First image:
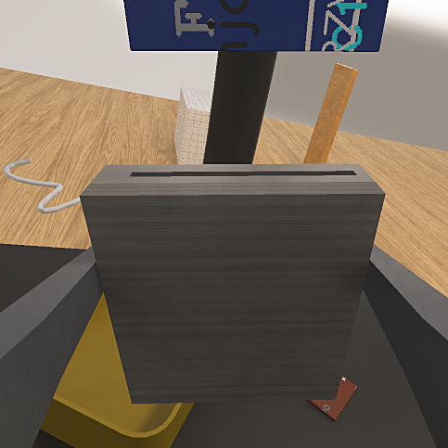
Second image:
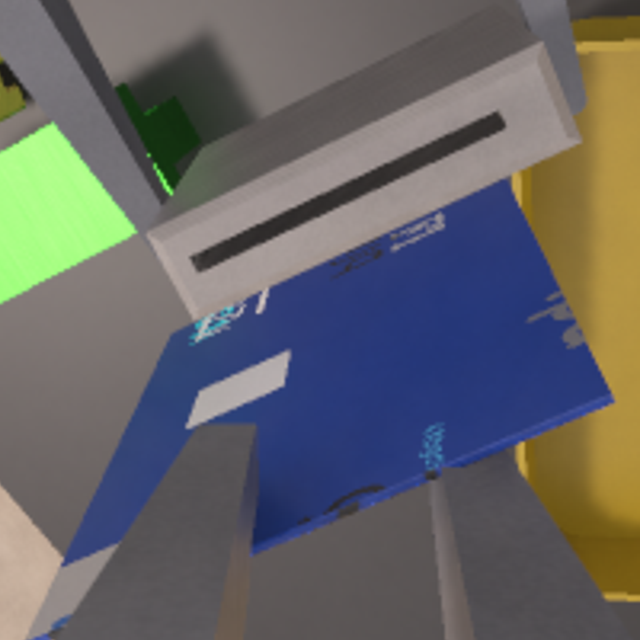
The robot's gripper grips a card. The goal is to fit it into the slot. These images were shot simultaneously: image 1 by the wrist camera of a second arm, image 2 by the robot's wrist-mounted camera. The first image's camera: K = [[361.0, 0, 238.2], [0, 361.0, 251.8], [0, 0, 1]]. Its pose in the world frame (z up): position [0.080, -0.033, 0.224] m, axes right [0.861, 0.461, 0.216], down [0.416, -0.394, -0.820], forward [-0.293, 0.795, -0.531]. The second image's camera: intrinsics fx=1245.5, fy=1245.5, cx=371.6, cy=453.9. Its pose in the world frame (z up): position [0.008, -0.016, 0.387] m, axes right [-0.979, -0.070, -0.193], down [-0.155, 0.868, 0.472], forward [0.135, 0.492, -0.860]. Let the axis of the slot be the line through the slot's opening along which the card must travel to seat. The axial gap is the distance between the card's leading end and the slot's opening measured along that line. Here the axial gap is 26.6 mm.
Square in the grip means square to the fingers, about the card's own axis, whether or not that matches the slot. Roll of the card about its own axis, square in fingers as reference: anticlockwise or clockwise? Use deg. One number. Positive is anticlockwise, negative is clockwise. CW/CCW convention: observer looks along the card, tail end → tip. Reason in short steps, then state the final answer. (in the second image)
Across its tip, its midline runs from [181, 331] to [498, 184]
Square in the fingers, that would run from [160, 258] to [511, 261]
So it's rolled about 26° anticlockwise
So: 26
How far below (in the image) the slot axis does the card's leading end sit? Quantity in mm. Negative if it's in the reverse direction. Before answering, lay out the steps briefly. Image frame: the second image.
Tip at [336, 259], slot at [344, 193]
Gap along the axis ≈ 26.6 mm
Pushed straight in, it lands at [340, 217]
Its miss has a component of 23.2 px toward the bottom of the picture
Scale that way ≈ 6.05 px/mm
Offset = 23.2 / 6.05 = 3.8 mm
So: 3.8
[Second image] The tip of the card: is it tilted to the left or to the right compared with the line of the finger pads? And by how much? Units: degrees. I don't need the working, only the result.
Right, 1°
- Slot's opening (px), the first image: [243, 173]
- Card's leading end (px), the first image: [255, 51]
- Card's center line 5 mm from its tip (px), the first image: [256, 24]
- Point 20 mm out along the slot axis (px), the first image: [245, 86]
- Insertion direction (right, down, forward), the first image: [0.00, 0.84, 0.54]
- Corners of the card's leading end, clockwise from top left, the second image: [180, 328], [497, 181], [499, 187], [182, 333]
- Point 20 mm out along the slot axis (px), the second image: [342, 222]
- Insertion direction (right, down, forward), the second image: [0.00, -0.41, 0.91]
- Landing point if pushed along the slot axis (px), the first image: [252, 169]
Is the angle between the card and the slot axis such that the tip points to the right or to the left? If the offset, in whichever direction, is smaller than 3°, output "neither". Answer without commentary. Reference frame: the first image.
neither
